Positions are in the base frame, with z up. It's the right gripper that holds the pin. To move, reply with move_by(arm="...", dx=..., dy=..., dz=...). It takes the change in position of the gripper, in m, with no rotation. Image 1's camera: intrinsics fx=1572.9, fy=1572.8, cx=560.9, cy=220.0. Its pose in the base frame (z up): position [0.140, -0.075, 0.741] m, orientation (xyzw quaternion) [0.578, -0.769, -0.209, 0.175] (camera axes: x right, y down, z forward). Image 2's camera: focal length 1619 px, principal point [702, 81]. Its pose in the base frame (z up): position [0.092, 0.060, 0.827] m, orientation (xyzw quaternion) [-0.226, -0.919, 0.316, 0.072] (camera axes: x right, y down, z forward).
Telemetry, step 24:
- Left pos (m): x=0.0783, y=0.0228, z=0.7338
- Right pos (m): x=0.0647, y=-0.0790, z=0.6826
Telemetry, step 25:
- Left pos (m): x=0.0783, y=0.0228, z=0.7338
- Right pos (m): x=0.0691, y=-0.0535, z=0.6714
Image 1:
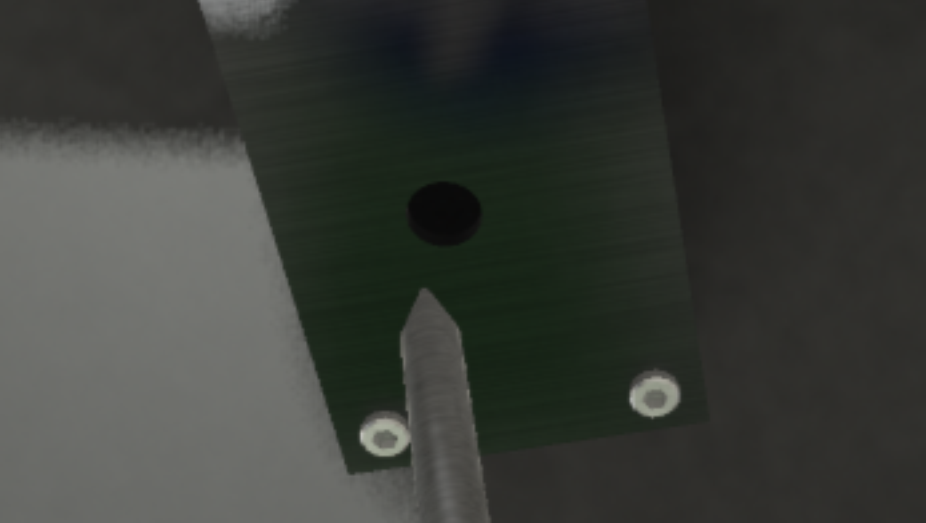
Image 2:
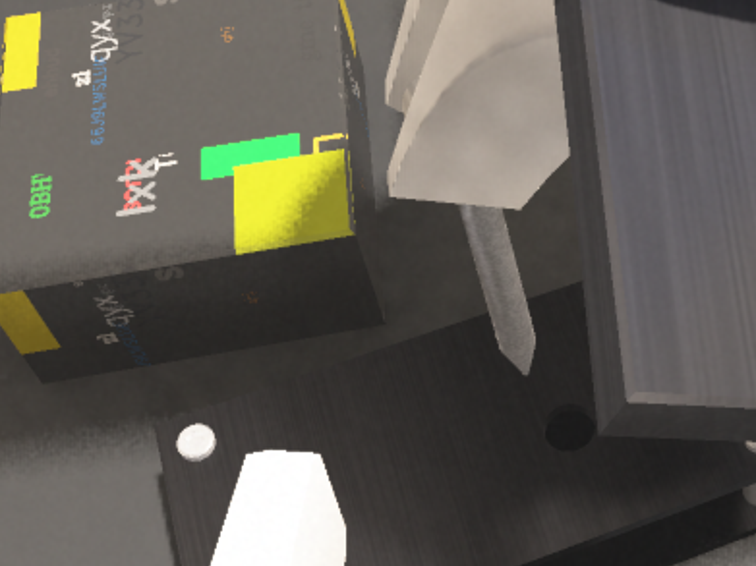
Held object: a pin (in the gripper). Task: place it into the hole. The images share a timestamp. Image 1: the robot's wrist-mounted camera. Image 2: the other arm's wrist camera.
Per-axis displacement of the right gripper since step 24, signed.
x=0.0044, y=0.0255, z=-0.0112

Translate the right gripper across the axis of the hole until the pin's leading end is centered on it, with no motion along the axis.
move_by(arm="right", dx=-0.0046, dy=0.0005, dz=0.0000)
